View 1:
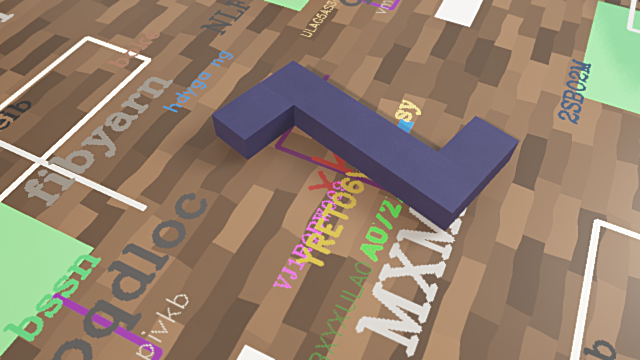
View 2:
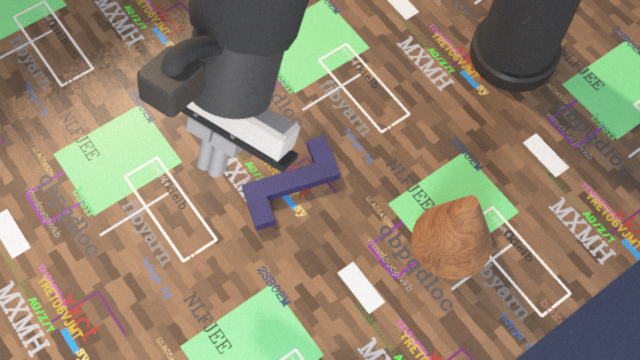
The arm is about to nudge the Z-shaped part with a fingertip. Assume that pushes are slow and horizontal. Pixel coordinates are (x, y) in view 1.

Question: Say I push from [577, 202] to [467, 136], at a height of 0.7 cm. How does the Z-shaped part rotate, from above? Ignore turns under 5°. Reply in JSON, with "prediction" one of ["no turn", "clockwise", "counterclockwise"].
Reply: {"prediction": "counterclockwise"}
